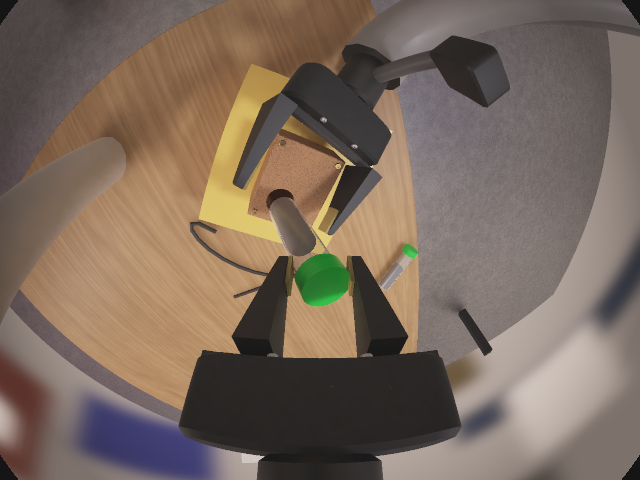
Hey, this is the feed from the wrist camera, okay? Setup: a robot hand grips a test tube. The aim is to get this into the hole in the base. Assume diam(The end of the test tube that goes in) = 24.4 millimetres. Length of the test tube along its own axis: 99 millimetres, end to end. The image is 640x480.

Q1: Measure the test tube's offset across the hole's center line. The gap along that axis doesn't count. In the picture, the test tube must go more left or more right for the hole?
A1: More left
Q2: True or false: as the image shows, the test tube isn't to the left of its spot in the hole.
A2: True
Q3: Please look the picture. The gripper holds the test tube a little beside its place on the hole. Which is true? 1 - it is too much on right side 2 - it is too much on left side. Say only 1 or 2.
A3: 1
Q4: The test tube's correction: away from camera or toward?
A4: Toward the camera.
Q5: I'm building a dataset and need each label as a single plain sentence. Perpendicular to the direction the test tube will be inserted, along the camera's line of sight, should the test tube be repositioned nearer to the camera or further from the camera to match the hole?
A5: It should be repositioned nearer to the camera.
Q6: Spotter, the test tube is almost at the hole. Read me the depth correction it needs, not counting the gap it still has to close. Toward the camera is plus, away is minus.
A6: +2 mm
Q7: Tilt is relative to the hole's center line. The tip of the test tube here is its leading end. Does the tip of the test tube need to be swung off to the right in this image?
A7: Yes.
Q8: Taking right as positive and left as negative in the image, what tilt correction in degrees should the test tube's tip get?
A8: 11°
